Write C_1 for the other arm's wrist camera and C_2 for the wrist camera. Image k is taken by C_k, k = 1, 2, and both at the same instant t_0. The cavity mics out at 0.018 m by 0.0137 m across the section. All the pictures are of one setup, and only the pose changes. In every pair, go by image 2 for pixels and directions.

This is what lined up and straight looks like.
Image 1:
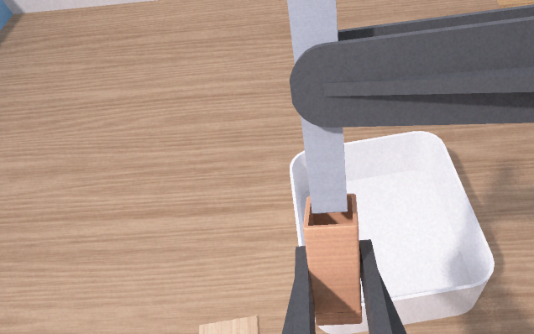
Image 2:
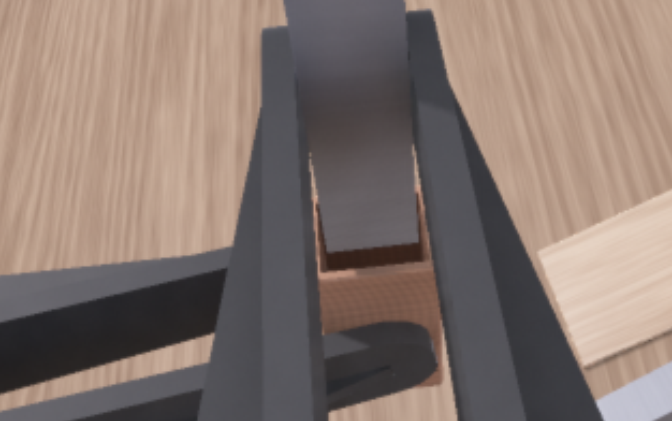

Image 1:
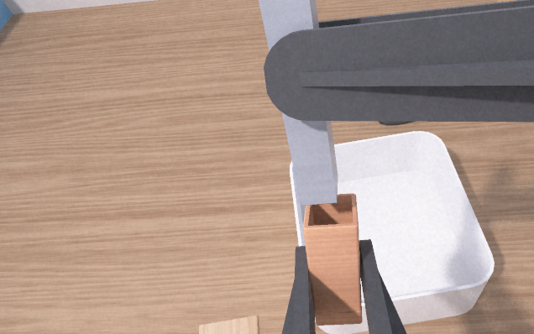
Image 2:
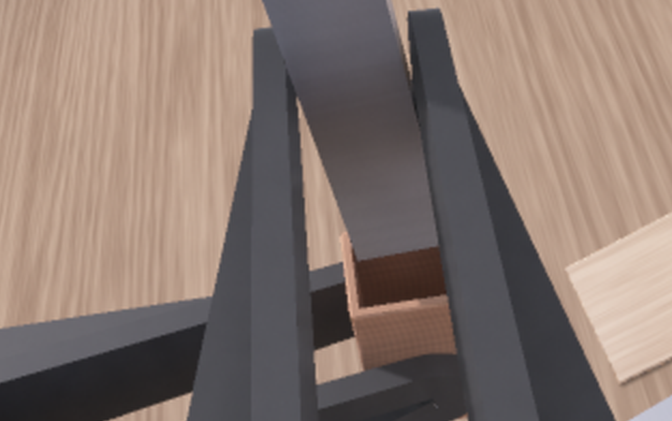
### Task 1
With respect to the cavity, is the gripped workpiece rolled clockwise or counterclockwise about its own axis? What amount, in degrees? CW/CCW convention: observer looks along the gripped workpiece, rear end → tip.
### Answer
Clockwise, 2°
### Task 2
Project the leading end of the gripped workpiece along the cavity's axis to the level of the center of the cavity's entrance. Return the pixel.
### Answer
(403, 250)
